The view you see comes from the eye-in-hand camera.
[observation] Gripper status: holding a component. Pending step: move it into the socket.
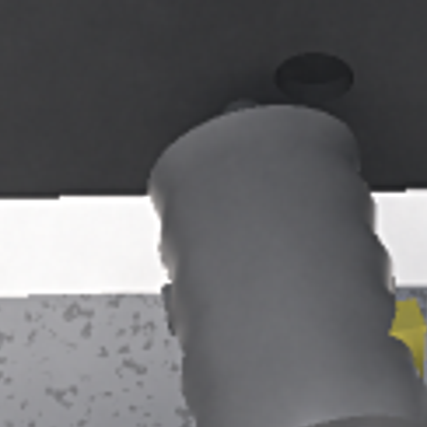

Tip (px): [241, 112]
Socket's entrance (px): [314, 78]
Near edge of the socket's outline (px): [316, 52]
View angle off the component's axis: 52 degrees
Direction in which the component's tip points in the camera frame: [-0.27, -0.72, 0.64]
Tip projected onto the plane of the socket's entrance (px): [243, 81]
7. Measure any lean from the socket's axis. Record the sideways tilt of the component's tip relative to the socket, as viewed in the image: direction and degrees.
Left, 13°
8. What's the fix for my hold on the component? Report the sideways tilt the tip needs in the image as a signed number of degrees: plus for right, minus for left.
13°
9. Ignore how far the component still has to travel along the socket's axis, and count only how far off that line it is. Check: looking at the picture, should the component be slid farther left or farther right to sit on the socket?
Farther right
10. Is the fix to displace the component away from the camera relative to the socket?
No
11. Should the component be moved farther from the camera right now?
No
